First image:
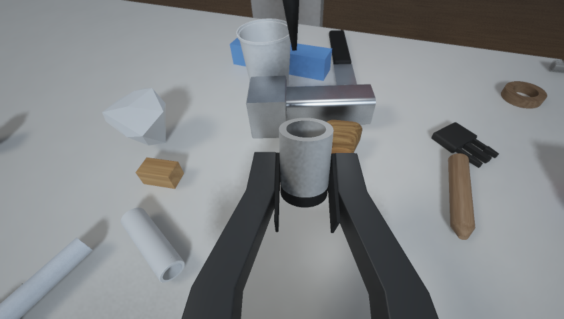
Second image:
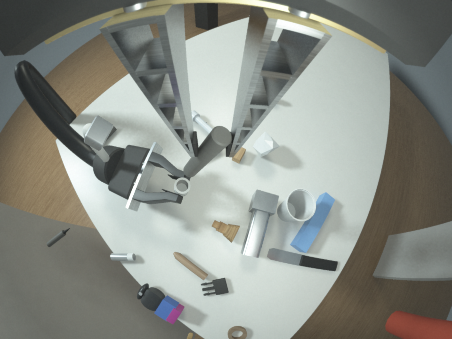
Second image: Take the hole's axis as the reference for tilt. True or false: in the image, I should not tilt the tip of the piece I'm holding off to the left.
True

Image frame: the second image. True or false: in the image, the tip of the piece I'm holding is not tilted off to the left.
False

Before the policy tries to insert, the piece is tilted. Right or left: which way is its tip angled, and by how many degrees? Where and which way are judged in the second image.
Left, 9 degrees

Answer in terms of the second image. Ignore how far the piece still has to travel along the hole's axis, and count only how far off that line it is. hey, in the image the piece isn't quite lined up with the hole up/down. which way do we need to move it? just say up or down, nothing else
down

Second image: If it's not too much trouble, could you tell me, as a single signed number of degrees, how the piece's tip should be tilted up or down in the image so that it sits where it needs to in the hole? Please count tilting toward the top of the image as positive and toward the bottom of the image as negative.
+2°

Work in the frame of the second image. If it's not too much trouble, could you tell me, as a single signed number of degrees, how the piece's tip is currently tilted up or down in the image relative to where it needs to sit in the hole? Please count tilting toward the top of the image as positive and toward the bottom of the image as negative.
-2°
